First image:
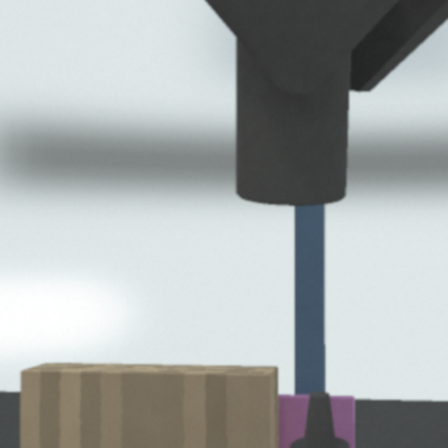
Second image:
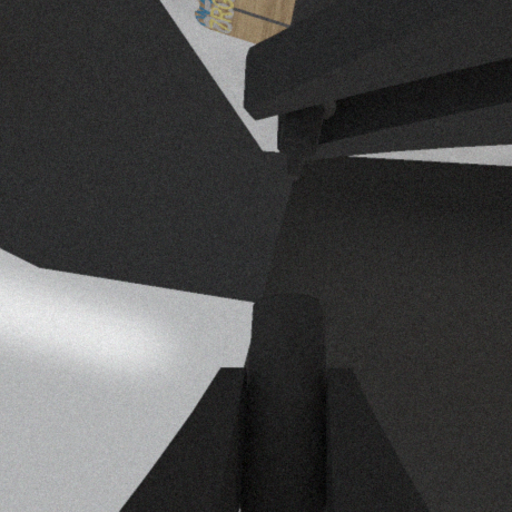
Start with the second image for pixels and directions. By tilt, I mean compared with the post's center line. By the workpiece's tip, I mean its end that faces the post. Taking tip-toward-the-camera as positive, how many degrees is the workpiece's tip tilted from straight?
-5.9 degrees

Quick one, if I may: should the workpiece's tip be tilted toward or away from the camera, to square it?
Toward

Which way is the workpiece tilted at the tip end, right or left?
Left

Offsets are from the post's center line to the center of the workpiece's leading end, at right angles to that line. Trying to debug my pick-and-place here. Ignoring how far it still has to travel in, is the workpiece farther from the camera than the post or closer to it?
Farther

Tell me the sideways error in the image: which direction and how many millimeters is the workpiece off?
Right, 3.0 mm
